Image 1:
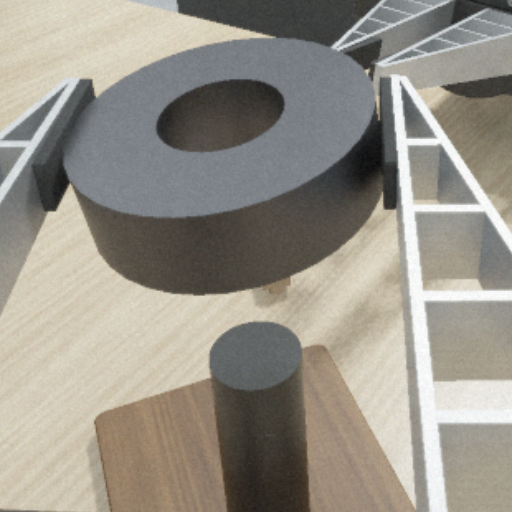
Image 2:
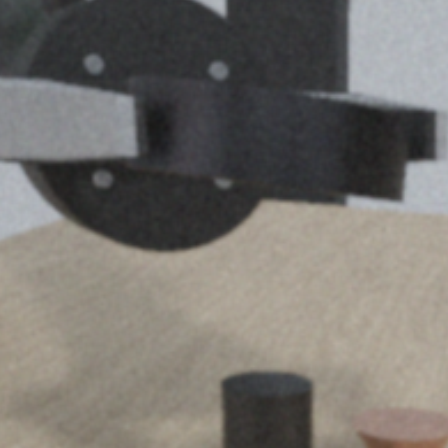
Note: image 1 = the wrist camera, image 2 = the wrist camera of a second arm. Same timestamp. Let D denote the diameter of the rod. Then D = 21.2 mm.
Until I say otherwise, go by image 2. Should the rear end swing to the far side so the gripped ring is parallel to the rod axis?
no
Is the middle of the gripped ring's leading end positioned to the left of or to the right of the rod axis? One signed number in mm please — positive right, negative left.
0.7
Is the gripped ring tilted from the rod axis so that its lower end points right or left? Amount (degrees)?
left, 5°
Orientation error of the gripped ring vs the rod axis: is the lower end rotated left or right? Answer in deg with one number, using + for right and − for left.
-5
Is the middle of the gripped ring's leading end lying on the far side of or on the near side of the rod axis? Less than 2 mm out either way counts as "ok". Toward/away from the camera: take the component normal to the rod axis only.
ok
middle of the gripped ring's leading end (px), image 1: (239, 186)
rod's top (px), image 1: (255, 353)
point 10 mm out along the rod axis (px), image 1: (252, 320)
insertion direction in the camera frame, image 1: [0.01, 0.89, 0.46]
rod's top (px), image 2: (267, 382)
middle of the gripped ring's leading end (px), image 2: (268, 185)
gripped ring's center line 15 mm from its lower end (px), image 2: (273, 114)
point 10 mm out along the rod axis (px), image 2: (266, 340)
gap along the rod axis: 44.9 mm
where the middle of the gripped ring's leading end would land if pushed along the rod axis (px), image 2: (270, 383)
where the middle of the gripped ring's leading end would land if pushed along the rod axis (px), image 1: (253, 351)
